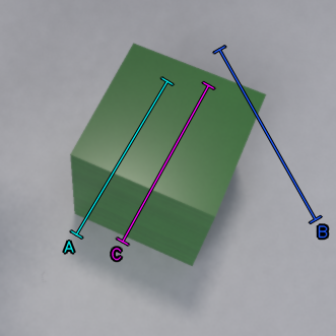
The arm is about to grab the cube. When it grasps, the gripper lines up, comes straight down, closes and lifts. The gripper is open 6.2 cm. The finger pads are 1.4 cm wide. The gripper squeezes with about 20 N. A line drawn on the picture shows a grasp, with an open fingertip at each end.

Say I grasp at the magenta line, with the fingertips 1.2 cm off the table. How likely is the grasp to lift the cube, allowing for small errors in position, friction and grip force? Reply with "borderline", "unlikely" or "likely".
likely
